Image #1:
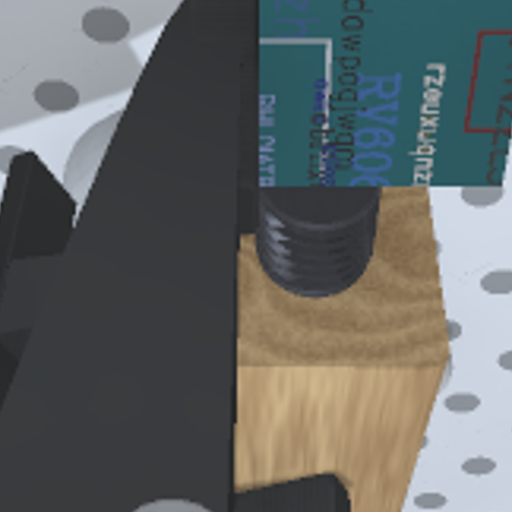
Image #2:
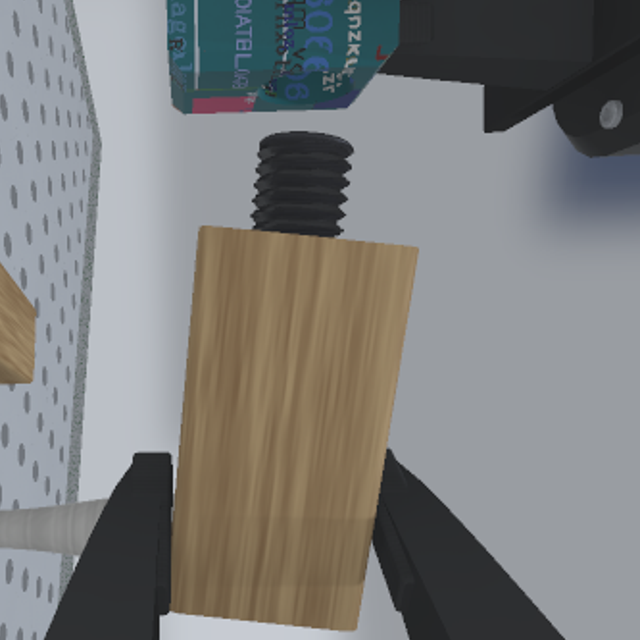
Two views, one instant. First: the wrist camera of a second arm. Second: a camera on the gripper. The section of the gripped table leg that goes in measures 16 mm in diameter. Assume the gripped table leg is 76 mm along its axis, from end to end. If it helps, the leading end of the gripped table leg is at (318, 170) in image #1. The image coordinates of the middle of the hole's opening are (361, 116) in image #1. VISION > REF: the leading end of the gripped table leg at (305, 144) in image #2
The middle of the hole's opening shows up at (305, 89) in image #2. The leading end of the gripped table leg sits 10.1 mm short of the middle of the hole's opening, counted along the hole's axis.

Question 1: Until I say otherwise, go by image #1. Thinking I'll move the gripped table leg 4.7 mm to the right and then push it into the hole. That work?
Not yet. Tilt the gripped table leg's back end 7 deg nearer to the camera, pivoting on its leading end. Then make that move, and push it straight in.
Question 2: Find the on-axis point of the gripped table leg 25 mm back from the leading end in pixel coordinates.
(311, 275)
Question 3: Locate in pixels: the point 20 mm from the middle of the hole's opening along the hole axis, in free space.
(353, 228)
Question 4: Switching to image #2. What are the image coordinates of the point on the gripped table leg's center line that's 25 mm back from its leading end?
(287, 296)
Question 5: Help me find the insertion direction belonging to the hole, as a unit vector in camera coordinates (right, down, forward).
[-0.02, -0.99, -0.12]
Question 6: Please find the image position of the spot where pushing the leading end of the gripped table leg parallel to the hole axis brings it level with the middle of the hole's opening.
(306, 79)
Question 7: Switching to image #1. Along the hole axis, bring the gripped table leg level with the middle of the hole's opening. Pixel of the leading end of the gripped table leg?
(320, 111)
